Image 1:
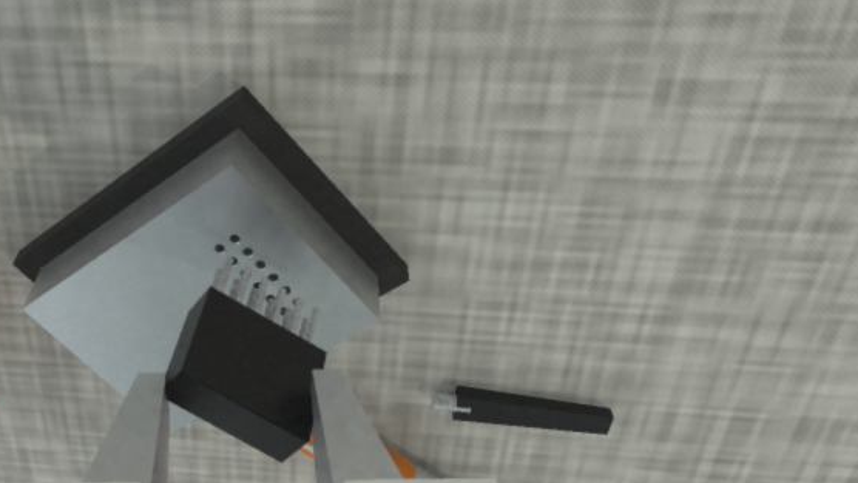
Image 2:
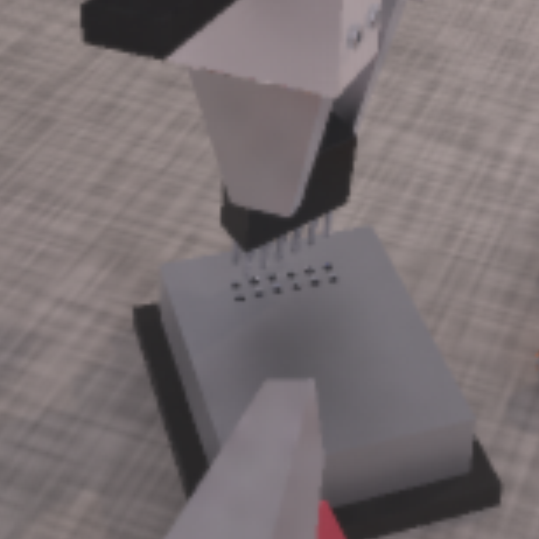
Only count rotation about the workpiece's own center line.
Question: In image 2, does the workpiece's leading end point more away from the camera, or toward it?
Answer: away

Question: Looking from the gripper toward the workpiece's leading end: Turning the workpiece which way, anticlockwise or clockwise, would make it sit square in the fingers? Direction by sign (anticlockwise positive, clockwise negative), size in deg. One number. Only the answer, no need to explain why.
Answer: +30.1

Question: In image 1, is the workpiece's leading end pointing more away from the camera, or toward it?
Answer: away
